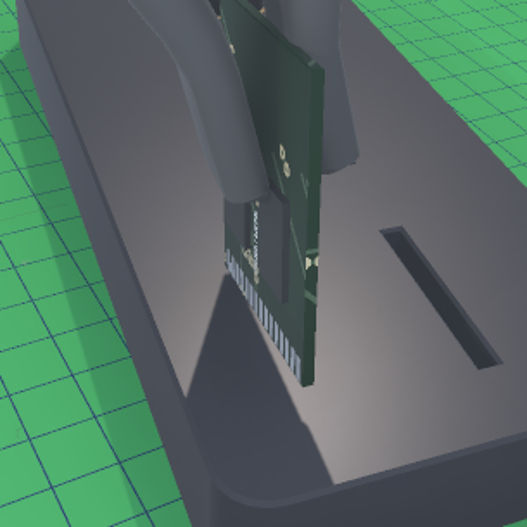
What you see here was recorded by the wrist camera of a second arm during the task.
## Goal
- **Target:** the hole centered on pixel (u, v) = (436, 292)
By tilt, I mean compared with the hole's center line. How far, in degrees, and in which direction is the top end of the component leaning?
3.6° to the left

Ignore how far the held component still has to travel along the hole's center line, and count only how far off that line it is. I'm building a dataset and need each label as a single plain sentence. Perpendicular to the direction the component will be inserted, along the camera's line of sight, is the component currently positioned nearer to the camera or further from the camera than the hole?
It is positioned nearer to the camera.

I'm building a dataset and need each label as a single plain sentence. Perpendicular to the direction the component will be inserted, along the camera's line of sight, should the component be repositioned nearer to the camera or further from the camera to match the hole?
It should be repositioned further from the camera.

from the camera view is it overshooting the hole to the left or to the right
to the left

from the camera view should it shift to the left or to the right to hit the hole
to the right

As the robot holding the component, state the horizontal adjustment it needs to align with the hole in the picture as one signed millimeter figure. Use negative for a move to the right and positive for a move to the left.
-24.4 mm

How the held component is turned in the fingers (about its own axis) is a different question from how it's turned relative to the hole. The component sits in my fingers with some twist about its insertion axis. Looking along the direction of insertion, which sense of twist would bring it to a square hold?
Clockwise

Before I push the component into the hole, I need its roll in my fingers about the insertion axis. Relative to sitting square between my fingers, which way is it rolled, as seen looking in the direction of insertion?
Counterclockwise

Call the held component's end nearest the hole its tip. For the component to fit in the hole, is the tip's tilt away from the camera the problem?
No

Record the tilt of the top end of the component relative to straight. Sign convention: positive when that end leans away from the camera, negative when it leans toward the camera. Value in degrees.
6.4°
